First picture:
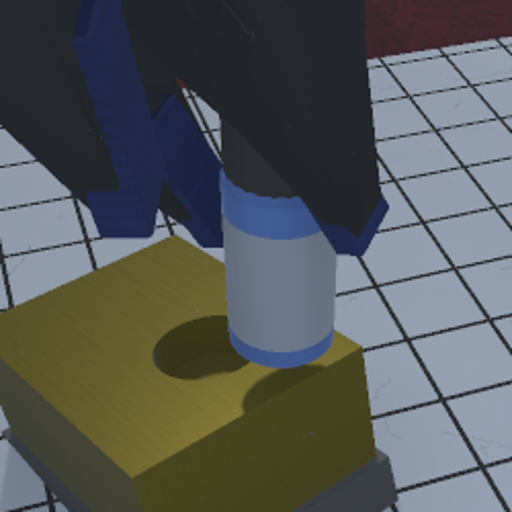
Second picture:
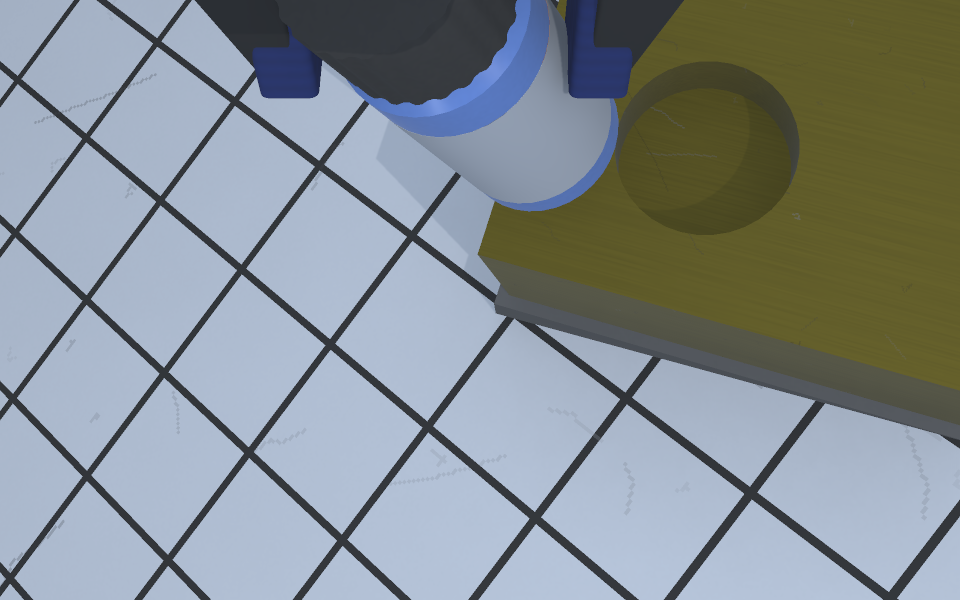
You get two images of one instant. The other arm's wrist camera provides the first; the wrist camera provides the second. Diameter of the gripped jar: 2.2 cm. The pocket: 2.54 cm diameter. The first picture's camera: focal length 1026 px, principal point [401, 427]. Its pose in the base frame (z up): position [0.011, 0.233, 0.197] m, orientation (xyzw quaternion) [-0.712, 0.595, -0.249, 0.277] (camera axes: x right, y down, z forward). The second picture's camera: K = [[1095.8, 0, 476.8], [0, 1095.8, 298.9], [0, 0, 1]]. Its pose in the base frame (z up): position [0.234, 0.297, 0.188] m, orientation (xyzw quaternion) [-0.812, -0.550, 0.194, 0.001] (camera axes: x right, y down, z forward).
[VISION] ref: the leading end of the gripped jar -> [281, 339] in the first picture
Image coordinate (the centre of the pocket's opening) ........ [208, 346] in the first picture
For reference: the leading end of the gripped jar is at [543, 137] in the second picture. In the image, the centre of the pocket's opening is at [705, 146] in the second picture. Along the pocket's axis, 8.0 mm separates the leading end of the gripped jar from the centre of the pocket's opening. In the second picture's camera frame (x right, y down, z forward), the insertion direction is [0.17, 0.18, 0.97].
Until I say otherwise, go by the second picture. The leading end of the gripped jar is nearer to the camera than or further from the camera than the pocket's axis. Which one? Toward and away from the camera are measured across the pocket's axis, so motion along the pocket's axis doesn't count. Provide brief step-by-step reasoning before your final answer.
The second picture: leading end at [543, 137], pocket at [705, 146]
The first picture: leading end at [281, 339], pocket at [208, 346]
Let g be the gap along the axis, d the offset away from the second picture's camera, and s the offset to the right in the second picture
s ≈ -22.0 mm
In the second picture it looks -0.4 mm out along the axis: 0.31 g + 0.93 d + 0.21 s = -0.4
In the first picture it looks -2.1 mm out along the axis: 0.84 g - 0.41 d + 0.36 s = -2.1
Solving: g = 7.9 mm, d = 1.9 mm
Answer: Further
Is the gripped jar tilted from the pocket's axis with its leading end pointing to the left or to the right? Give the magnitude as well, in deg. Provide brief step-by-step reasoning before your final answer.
Leading end at [543, 137]
30 mm back along its center line: [463, 52]
If it were straight, that would be at [512, 50]
The difference has a component of 49.5 px to the left
At about 8.99 px/mm, that's 49.5 / 8.99 = 5.5 mm
Its back end leans asin(5.5 / 30) = 11° that way, so its leading end points to the right
Answer: Right, 11°
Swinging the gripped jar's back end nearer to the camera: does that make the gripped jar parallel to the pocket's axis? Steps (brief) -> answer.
Leading end at [543, 137]
30 mm back along its center line: [463, 52]
If it were straight, that would be at [512, 50]
The difference has a component of 7.1 px further from the camera
At about 8.48 px/mm, that's 7.1 / 8.48 = 0.8 mm
Its back end leans asin(0.8 / 30) = 2° that way, so its leading end points nearer to the camera
Answer: Yes
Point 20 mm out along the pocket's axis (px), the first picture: [189, 269]
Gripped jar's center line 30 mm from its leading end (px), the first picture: [280, 221]
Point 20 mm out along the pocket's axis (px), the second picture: [711, 96]
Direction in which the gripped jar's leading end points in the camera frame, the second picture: [0.35, 0.18, 0.92]
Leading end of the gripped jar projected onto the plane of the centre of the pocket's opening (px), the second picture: [549, 154]
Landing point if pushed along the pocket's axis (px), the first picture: [287, 370]
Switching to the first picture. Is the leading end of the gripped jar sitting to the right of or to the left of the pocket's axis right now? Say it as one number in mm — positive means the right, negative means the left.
15.9
